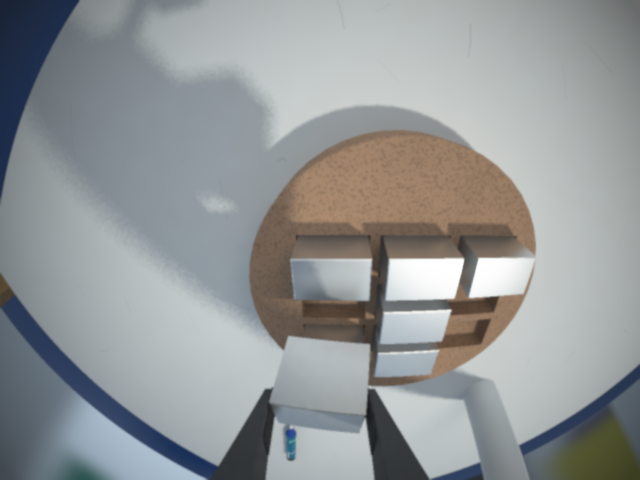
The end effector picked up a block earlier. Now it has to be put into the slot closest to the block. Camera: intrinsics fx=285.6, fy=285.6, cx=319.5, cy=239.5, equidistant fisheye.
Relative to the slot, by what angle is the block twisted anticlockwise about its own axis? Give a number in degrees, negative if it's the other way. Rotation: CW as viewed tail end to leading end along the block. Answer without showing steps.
-1.7
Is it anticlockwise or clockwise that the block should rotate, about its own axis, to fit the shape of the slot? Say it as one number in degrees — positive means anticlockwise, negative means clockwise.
+1.7
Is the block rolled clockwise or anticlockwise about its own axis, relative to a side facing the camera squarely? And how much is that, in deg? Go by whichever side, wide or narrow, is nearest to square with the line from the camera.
4.9 degrees anticlockwise
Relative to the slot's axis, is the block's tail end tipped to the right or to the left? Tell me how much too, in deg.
4.2 degrees left
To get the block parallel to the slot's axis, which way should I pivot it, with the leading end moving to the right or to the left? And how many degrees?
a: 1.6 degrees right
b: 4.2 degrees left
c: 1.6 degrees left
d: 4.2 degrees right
b
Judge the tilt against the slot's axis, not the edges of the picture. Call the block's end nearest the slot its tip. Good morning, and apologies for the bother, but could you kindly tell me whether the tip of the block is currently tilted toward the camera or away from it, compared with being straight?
Toward
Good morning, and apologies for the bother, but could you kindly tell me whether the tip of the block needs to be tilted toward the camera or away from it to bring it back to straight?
Away
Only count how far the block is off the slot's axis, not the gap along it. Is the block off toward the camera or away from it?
toward
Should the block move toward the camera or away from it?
away
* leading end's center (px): (328, 354)
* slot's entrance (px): (333, 302)
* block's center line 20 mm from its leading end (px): (322, 388)
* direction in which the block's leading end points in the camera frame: [0.15, -0.55, 0.82]
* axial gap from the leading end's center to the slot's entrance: 44 mm
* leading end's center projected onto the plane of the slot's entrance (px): (332, 300)
